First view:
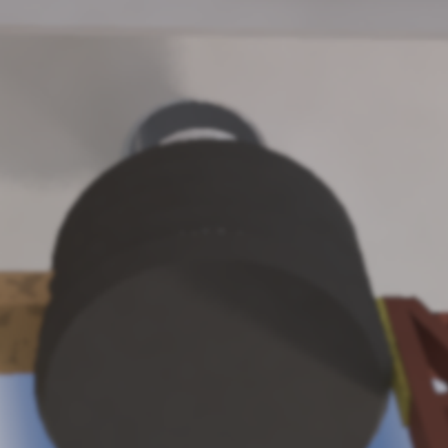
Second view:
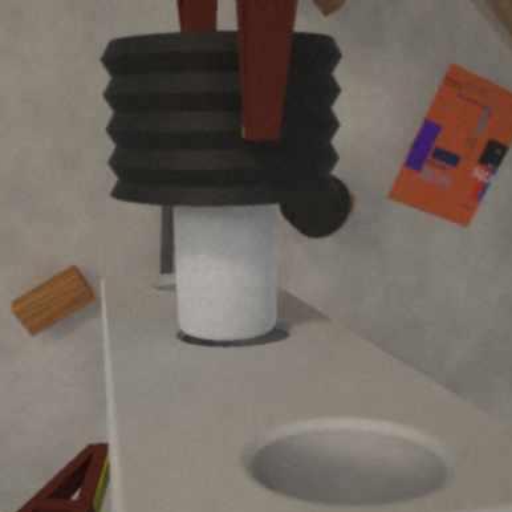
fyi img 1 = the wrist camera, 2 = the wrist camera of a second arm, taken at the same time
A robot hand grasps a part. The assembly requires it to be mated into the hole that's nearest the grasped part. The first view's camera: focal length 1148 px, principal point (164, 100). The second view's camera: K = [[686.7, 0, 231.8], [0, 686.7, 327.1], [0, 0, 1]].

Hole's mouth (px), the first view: (195, 166)
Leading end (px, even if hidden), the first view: (200, 182)
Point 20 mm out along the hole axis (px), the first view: (185, 240)
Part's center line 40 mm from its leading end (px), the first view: (210, 354)
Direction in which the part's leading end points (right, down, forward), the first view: [0.00, -0.42, 0.91]
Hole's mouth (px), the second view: (235, 332)
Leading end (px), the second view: (227, 325)
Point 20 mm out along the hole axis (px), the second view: (231, 223)
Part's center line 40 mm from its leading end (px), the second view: (222, 94)
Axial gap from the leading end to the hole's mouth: 1.6 mm
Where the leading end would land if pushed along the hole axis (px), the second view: (227, 333)
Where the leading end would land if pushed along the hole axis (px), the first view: (201, 176)

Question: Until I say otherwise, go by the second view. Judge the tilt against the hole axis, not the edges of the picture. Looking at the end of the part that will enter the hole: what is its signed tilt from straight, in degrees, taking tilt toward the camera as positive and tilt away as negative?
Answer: -5°

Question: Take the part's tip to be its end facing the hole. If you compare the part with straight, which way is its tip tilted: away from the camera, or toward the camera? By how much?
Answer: Away from the camera, 5 degrees

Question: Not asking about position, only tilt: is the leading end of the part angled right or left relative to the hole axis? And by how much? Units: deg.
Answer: Left, 1°

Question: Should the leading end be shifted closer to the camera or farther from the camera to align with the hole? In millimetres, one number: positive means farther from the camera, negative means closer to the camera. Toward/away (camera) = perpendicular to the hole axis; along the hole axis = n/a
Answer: 1.1

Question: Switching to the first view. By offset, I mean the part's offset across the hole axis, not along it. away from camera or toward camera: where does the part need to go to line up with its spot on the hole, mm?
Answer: toward camera, 1.5 mm

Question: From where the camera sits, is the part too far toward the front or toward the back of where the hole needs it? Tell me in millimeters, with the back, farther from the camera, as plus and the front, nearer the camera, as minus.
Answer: +1.5 mm
